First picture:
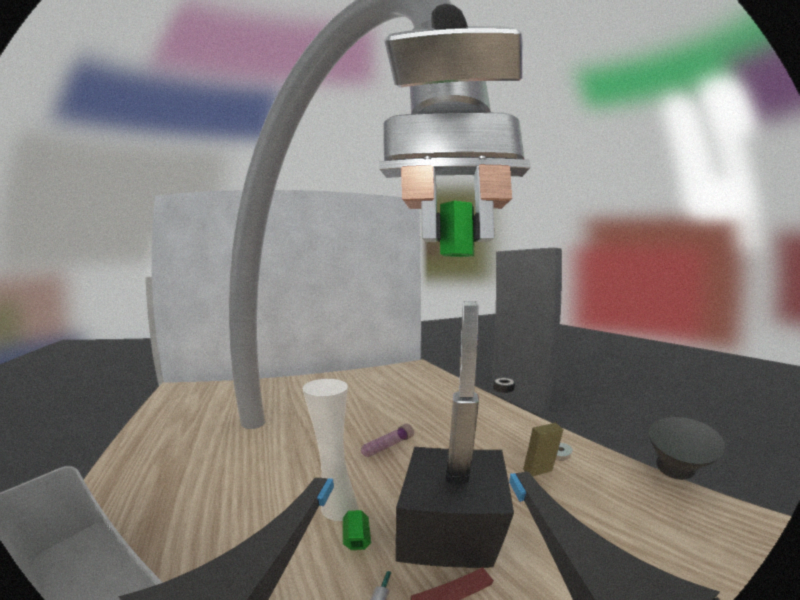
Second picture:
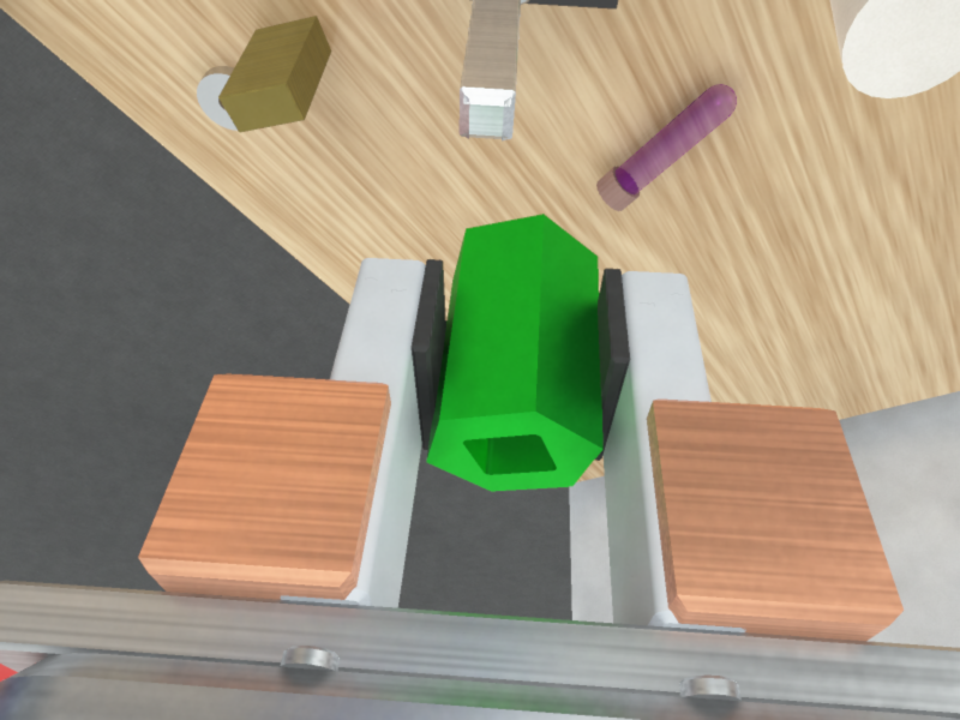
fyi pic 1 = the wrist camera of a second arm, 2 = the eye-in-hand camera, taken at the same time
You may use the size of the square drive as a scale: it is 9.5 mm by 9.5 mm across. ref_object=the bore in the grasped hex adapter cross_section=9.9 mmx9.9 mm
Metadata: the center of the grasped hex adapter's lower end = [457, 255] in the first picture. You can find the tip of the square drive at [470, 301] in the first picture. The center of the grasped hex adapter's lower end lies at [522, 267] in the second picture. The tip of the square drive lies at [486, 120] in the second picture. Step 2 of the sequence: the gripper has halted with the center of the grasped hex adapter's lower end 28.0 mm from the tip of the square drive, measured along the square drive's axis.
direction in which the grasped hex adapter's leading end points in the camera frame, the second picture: [0.08, -0.82, 0.57]
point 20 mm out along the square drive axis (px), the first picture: [470, 268]
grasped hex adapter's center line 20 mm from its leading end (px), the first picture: [457, 224]

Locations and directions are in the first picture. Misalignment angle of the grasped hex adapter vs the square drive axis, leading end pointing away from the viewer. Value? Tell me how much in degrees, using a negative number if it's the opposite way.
-3

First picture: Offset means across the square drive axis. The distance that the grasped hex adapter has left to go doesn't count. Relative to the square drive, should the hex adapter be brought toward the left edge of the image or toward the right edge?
It should be brought toward the right edge.

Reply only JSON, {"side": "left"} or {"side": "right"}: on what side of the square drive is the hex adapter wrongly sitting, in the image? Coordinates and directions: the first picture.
{"side": "left"}
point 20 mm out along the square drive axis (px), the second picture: [478, 195]
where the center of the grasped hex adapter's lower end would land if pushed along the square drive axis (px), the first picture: [457, 300]
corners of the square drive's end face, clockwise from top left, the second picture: [463, 98], [510, 101], [507, 141], [463, 138]
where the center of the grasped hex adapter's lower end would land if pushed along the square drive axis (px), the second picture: [526, 156]

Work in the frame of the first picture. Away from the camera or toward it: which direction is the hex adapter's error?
Away from the camera.

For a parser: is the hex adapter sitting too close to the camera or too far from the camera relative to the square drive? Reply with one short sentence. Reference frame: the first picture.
It is too far from the camera.

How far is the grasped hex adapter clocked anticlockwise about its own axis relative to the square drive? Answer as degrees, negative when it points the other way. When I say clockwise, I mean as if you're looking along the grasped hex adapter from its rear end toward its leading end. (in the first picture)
20
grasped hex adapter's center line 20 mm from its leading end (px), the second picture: [516, 375]

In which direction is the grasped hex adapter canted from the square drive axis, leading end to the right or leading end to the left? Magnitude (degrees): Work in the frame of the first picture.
1 degree left

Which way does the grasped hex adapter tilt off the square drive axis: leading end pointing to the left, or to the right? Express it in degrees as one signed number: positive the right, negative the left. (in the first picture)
-1
